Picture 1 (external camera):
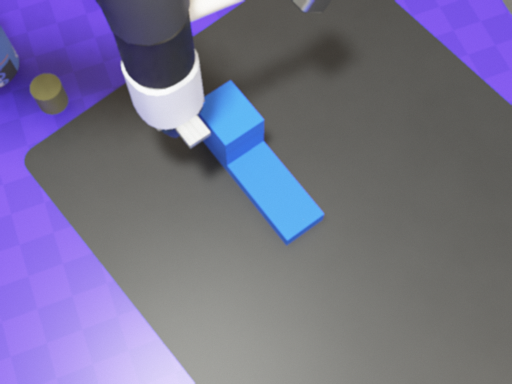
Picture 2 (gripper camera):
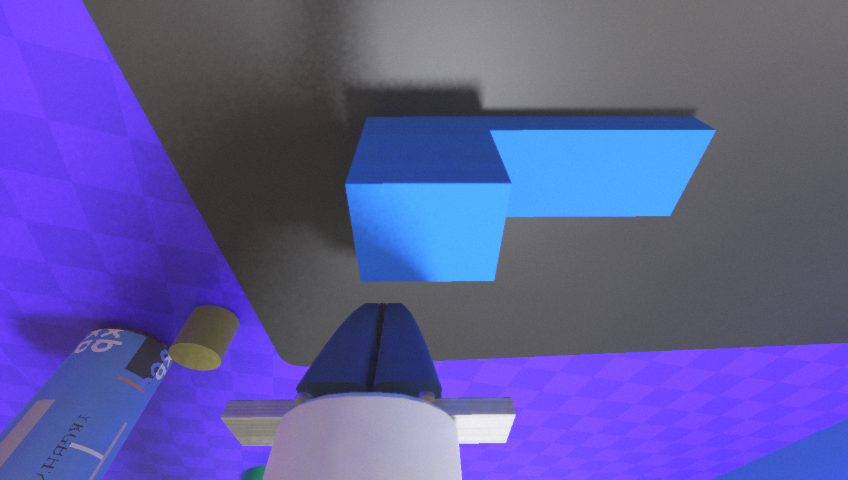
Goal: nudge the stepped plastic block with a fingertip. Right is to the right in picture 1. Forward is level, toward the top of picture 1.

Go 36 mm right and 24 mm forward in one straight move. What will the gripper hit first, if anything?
The stepped plastic block
